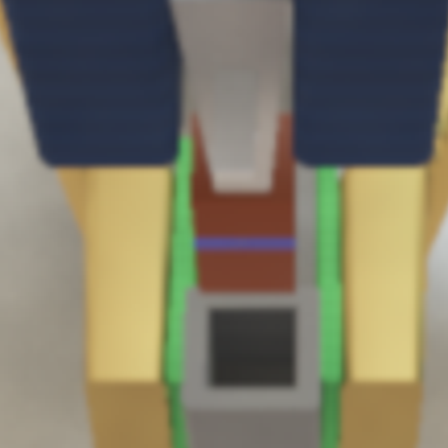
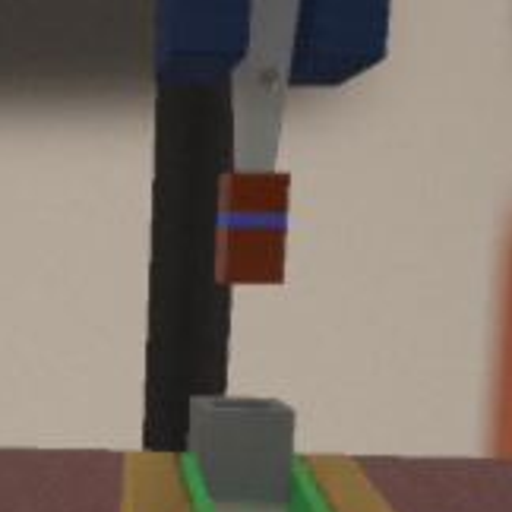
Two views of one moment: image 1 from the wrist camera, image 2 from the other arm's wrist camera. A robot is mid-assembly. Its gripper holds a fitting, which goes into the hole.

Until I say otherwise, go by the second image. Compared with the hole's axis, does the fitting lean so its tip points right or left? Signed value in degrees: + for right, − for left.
0.0
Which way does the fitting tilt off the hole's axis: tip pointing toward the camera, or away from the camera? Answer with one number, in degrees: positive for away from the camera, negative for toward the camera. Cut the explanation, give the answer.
0.0
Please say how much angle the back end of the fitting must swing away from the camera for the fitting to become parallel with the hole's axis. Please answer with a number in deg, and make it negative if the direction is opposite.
0.0
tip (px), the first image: (247, 254)
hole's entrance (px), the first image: (252, 346)
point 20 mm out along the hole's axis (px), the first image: (246, 240)
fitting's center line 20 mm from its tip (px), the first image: (241, 121)
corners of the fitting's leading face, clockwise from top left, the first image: (203, 215), (292, 215), (292, 293), (201, 293)
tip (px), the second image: (248, 283)
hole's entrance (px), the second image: (241, 403)
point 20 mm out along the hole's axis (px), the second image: (249, 266)
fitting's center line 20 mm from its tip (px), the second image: (256, 139)
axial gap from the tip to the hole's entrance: 18 mm
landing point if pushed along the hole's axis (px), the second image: (241, 403)
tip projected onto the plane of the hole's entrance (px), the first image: (252, 346)
